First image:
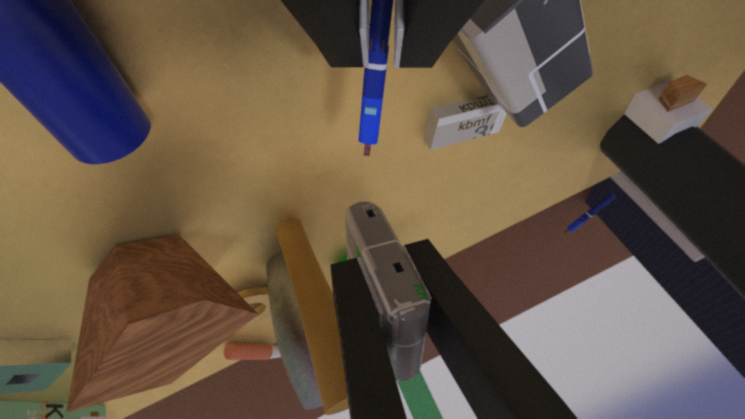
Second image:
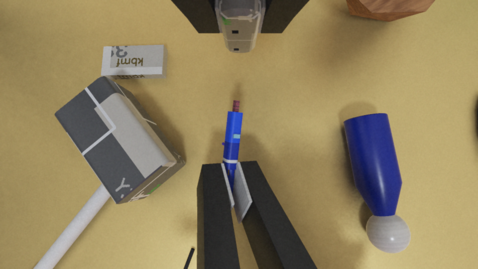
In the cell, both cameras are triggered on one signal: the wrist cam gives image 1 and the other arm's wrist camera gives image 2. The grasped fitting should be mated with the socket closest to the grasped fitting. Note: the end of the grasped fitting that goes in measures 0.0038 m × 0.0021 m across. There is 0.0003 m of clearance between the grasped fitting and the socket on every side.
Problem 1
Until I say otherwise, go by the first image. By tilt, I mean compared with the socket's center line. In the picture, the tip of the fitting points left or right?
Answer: left
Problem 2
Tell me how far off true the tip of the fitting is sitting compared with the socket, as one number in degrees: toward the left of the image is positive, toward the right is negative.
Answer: 6°
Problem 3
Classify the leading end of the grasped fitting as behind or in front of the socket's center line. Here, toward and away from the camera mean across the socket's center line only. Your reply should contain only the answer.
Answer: behind
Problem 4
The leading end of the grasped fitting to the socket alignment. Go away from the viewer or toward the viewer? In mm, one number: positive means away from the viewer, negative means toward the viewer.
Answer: -2.8
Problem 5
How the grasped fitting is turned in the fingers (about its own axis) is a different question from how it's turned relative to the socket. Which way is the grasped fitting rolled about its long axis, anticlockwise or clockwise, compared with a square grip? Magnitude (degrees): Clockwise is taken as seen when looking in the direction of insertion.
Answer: Unclear from this view: probably between 31° clockwise and 5° anticlockwise. A closer look or another angle would help.
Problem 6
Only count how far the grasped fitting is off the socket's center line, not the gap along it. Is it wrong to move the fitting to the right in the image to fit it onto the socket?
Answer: No
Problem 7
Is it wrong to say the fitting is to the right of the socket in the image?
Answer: Yes
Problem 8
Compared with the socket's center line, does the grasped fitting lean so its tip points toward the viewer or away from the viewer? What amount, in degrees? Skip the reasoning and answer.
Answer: toward, 2°
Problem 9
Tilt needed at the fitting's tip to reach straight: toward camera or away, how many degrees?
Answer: Away, 2°
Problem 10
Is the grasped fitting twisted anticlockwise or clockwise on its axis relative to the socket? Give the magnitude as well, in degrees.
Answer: Hard to tell from this view: somewhere between 48° clockwise and 12° clockwise. A closer look or another angle would help.
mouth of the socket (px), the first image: (370, 213)
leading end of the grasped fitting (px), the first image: (367, 153)
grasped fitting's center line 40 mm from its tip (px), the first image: (379, 34)
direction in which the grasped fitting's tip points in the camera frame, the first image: [-0.10, 0.78, 0.62]
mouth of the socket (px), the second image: (236, 49)
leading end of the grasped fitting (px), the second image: (236, 100)
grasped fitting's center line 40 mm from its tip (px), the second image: (228, 174)
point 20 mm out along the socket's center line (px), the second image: (236, 88)
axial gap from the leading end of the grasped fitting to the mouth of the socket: 25.9 mm
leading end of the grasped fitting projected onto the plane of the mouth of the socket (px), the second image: (236, 50)
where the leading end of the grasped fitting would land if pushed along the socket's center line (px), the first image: (367, 208)
